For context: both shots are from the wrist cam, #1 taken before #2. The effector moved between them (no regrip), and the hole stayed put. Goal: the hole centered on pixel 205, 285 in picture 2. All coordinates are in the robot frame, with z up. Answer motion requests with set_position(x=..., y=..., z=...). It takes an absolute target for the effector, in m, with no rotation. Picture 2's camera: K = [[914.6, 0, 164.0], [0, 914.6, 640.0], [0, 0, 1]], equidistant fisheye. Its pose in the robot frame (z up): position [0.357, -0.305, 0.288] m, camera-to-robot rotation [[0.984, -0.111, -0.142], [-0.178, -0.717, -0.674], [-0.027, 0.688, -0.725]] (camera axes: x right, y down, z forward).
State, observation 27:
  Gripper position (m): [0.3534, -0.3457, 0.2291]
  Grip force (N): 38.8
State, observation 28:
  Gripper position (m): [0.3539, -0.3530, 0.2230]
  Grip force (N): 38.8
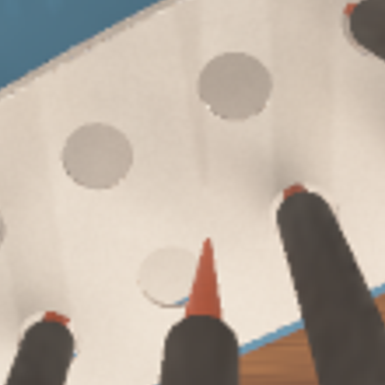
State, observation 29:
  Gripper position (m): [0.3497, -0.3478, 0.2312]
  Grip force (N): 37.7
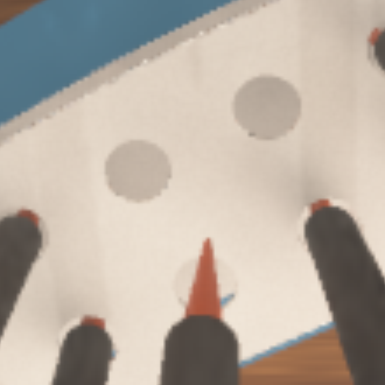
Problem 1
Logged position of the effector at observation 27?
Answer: [0.3534, -0.3457, 0.2291]
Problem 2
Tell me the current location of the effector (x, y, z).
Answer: [0.3497, -0.3478, 0.2312]
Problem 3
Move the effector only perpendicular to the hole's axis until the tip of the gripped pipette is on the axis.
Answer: set_position(x=0.3477, y=-0.3594, z=0.2312)
